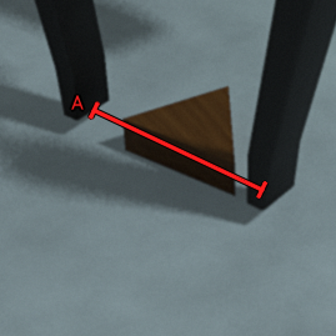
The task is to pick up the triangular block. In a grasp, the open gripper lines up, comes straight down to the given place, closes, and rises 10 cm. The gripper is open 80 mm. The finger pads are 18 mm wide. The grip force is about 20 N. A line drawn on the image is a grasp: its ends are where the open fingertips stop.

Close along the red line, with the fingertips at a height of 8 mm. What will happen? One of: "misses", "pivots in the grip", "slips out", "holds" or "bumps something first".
holds
